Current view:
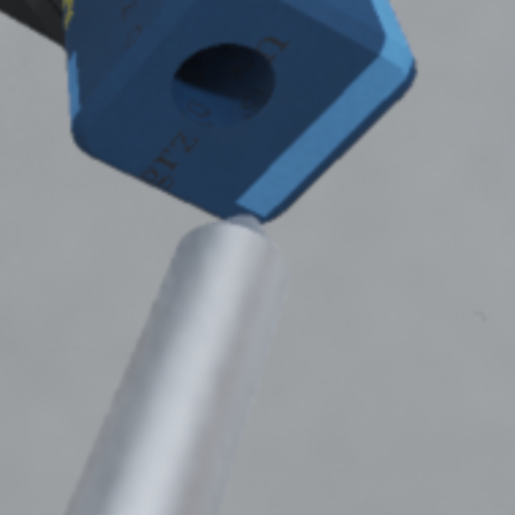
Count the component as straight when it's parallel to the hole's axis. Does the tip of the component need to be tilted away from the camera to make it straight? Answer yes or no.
no

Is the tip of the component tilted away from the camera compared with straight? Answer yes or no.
yes

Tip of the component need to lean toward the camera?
Yes

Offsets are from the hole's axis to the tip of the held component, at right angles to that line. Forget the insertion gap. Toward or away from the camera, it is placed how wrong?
Too far away from the camera

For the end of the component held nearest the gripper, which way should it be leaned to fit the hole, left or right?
right

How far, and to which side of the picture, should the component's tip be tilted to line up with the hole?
21° to the left

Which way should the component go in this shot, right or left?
It should go right.
